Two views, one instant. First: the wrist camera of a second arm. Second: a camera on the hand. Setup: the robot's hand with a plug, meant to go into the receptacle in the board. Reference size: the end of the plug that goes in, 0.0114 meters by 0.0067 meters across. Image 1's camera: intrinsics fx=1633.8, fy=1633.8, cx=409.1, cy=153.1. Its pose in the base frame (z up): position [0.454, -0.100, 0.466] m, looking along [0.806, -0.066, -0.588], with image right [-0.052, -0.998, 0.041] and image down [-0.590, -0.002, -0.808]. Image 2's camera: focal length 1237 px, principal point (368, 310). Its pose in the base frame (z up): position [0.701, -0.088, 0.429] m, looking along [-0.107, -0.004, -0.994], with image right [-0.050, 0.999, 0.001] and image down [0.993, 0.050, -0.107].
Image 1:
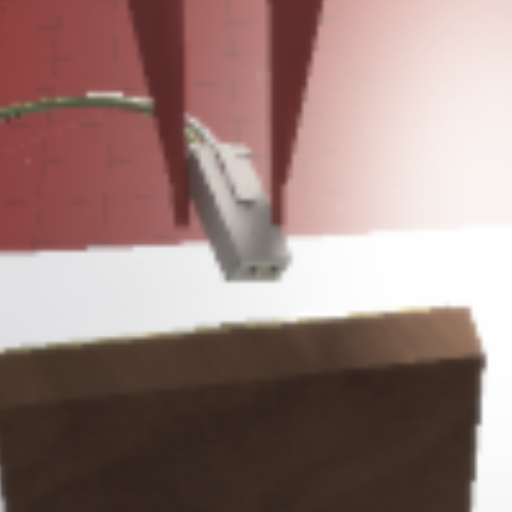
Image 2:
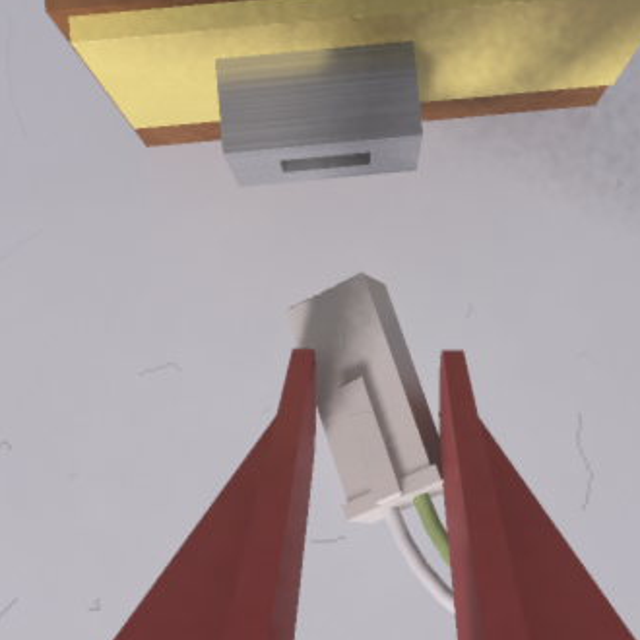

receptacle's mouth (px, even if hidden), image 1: (272, 362)
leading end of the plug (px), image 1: (260, 271)
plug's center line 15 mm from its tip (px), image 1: (233, 209)
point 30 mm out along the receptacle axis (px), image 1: (251, 253)
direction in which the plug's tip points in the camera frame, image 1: [0.39, 0.73, -0.56]
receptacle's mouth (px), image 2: (325, 162)
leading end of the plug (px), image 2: (335, 295)
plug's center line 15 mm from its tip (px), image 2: (371, 403)
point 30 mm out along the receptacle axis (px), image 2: (346, 387)
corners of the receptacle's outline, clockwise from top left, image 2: (279, 160), (370, 152), (369, 164), (283, 172)
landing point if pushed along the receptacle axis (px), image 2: (322, 153)
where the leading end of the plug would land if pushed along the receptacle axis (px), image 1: (273, 339)
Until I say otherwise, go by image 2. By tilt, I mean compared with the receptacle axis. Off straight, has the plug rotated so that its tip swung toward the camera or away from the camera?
Away from the camera
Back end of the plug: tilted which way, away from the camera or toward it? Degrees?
Toward the camera, 15°
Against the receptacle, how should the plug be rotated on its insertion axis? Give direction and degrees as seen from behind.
Clockwise 23°
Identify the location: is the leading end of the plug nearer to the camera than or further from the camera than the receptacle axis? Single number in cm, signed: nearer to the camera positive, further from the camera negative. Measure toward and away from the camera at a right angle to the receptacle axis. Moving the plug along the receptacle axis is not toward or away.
0.52
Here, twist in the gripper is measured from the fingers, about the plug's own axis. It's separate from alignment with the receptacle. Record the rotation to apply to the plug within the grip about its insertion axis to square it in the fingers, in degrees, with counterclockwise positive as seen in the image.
-26°
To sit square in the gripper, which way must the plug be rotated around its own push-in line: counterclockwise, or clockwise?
It must be rotated clockwise, by 26 degrees.
